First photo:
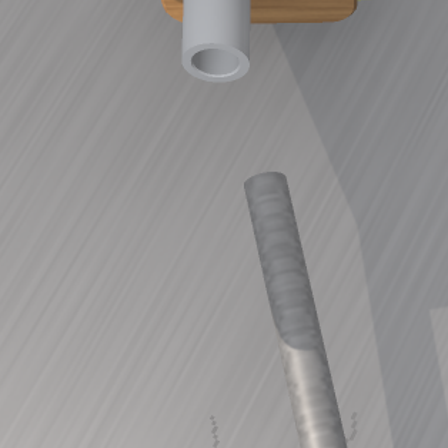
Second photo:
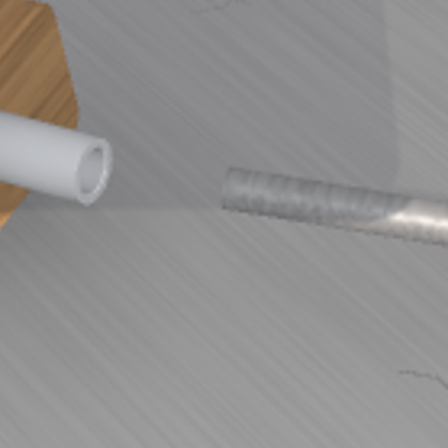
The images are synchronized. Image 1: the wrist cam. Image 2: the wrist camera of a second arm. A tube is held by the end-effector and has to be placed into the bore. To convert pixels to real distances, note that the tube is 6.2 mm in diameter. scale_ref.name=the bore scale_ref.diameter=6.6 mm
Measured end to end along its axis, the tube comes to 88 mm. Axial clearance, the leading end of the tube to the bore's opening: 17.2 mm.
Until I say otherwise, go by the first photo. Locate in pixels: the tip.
[265, 181]
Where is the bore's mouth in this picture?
[215, 63]
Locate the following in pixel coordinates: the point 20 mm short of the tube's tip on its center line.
[294, 312]
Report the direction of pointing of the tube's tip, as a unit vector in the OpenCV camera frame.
[-0.23, -0.95, 0.21]
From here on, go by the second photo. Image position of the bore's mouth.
[93, 171]
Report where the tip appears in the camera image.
[227, 187]
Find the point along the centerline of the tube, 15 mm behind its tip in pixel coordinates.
[330, 204]
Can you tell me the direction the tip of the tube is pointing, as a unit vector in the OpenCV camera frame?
[-0.98, -0.16, 0.12]
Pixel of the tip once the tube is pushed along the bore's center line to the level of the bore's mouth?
[122, 158]
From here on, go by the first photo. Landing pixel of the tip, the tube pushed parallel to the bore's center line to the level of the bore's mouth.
[265, 77]
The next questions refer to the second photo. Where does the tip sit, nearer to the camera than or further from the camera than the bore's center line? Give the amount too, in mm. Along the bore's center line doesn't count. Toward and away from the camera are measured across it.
7.2 mm further
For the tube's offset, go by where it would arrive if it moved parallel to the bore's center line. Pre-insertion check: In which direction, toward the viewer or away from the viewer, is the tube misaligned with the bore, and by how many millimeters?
Away from the viewer, 7.2 mm
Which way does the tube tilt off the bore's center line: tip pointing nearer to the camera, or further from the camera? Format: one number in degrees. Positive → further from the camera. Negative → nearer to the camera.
-11
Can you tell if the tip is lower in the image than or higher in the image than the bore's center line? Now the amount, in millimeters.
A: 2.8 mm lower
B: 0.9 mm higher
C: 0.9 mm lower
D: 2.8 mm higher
D
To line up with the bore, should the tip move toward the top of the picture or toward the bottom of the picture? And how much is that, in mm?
2.8 mm down
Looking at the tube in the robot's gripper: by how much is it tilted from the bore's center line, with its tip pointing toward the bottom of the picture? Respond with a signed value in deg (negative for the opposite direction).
+6
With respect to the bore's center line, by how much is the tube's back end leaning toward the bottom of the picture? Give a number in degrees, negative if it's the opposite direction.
-6
